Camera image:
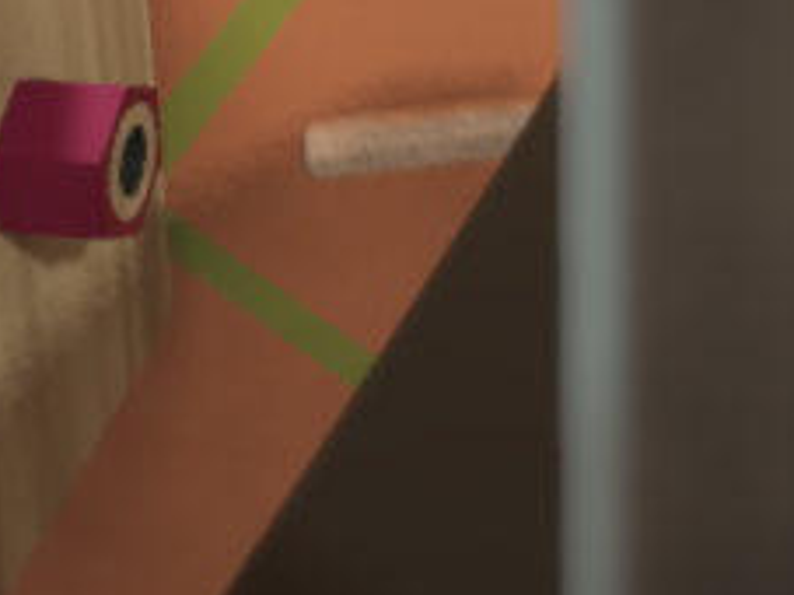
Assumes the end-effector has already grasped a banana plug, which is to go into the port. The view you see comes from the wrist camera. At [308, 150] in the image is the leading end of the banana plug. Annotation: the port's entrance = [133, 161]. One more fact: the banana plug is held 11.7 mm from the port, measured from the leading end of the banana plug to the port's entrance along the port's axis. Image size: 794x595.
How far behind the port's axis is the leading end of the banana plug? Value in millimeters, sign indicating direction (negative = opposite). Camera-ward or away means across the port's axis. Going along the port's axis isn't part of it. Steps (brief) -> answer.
Leading end at [308, 150], port at [133, 161]
Gap along the axis ≈ 11.7 mm
Pushed straight in, it lands at [138, 139]
Its miss has a component of 2.2 px away from the viewer
Scale that way ≈ 5.58 px/mm
Offset = 2.2 / 5.58 = 0.4 mm
Answer: 0.4
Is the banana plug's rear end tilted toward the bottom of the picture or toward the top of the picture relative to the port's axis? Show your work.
Leading end at [308, 150]
10 mm back along its center line: [454, 133]
If it were straight, that would be at [458, 160]
The difference has a component of 26.9 px toward the top of the picture
At about 16.05 px/mm, that's 26.9 / 16.05 = 1.7 mm
Its rear end leans asin(1.7 / 10) = 10° that way, so its leading end points toward the bottom of the picture
Answer: Up
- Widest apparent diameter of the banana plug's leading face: 44 px
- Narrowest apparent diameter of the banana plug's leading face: 16 px
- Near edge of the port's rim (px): [119, 160]
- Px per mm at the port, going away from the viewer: 5.6
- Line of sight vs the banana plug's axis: 68 degrees
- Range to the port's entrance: 11.8 cm
